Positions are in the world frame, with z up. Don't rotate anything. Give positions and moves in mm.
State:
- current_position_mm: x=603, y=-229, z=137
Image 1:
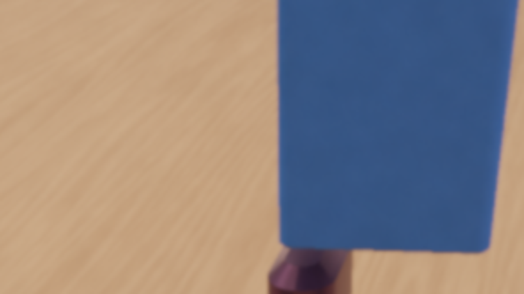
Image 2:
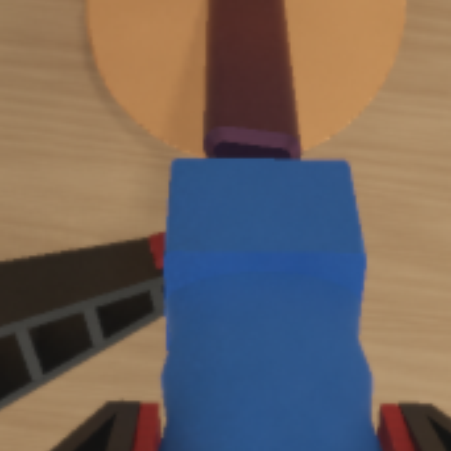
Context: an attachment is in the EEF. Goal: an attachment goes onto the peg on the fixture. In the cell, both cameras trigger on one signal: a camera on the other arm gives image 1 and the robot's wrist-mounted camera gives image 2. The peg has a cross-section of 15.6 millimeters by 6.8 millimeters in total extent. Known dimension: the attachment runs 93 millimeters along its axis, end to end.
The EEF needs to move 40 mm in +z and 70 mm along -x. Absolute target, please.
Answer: x=533, y=-229, z=177
